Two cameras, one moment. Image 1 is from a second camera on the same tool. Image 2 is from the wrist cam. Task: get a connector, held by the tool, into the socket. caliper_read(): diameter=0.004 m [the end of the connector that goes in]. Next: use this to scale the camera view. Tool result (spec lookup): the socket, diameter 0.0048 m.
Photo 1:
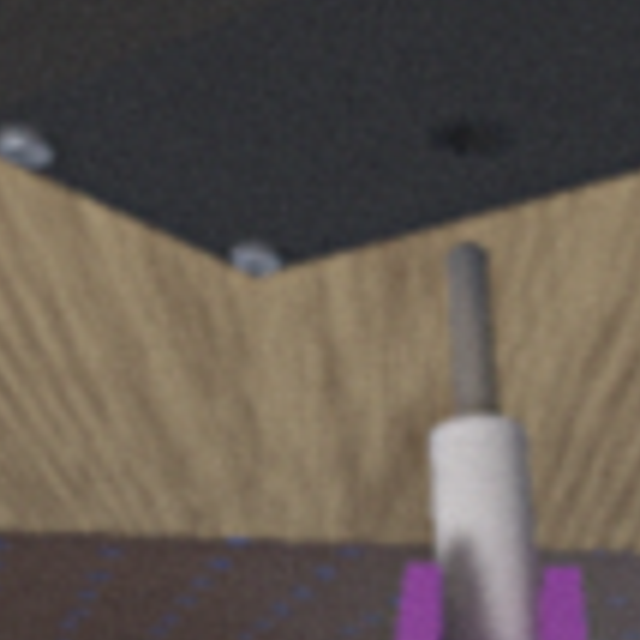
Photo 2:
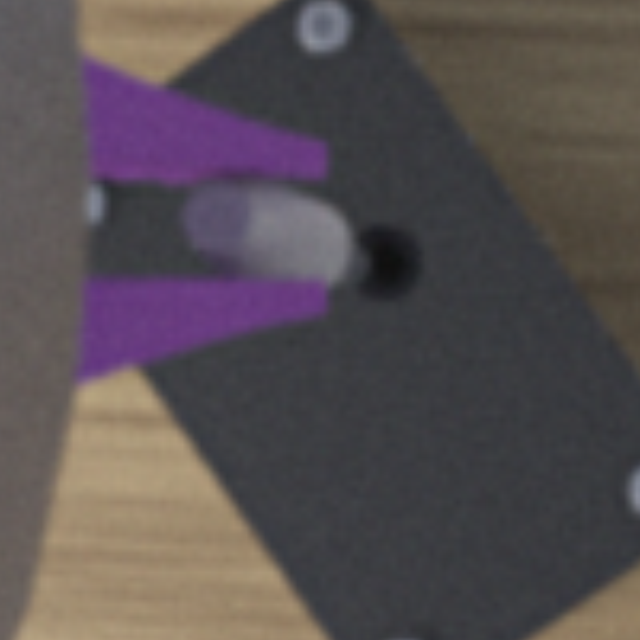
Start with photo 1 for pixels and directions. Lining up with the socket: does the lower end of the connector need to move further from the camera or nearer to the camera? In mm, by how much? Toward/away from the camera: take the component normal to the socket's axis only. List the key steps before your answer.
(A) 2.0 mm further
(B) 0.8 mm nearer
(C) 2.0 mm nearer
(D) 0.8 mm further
Tip at x=467, y=249, socket at x=471, y=138
Gap along the axis ≈ 12.0 mm
Pushed straight in, it lands at x=470, y=128
Its miss has a component of 9.8 px nearer to the camera
Scale that way ≈ 4.94 px/mm
Offset = 9.8 / 4.94 = 2.0 mm
Answer: A
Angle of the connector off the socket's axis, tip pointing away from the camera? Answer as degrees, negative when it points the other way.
6
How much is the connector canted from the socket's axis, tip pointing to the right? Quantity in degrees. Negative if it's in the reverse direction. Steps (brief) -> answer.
Tip at x=467, y=249
30 mm back along its center line: x=488, y=571
If it were straight, that would be at x=458, y=582
The difference has a component of 29.3 px to the right
At about 12.02 px/mm, that's 29.3 / 12.02 = 2.4 mm
Its tail end leans asin(2.4 / 30) = 5° that way, so its tip points to the left
Answer: -5
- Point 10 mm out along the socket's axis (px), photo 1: x=468, y=237
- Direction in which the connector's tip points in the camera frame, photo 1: [-0.07, -0.90, 0.42]
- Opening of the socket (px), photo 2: x=384, y=263
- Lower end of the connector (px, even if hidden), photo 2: x=351, y=263
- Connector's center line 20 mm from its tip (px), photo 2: x=299, y=245
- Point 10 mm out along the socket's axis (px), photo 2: x=373, y=263
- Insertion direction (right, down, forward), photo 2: [0.08, 0.00, 1.00]
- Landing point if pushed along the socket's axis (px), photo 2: x=365, y=263
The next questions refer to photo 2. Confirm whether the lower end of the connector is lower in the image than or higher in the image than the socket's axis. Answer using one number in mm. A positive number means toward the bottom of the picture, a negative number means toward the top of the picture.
0.0
